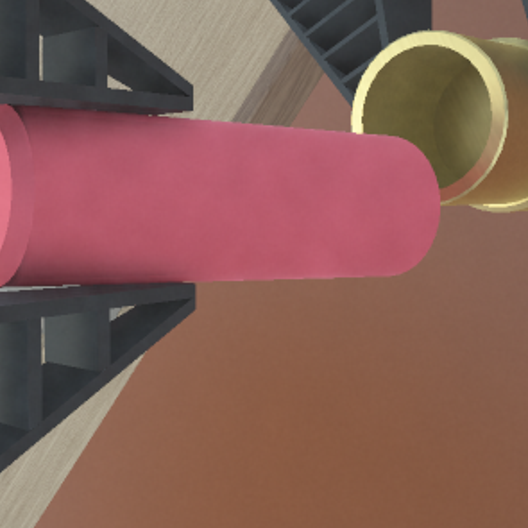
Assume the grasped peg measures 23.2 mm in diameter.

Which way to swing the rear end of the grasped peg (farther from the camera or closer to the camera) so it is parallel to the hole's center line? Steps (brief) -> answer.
Leading end at (393, 205)
50 mm back along its center line: (140, 198)
If it were straight, that would be at (180, 211)
The difference has a component of 44.0 px farther from the camera
At about 5.13 px/mm, that's 44.0 / 5.13 = 8.6 mm
Its rear end leans asin(8.6 / 50) = 10° that way, so its leading end points closer to the camera
So: closer
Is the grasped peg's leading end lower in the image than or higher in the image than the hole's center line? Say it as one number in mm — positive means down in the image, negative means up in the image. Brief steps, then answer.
Leading end at (393, 205), hole at (423, 118)
Gap along the axis ≈ 7.6 mm
Pushed straight in, it lands at (417, 205)
Its miss has a component of 87.3 px down in the image
Scale that way ≈ 5.81 px/mm
Offset = 87.3 / 5.81 = 15.0 mm
So: 15.0
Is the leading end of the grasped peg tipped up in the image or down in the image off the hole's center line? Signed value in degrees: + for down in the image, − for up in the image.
1
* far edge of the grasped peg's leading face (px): (351, 202)
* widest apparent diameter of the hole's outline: 147 px
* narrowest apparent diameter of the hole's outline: 129 px
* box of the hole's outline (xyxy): [362, 45, 491, 191]
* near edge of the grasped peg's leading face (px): (438, 209)
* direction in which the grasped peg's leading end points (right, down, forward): [0.83, 0.04, 0.56]
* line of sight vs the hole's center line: 31°
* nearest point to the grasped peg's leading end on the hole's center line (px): (398, 115)
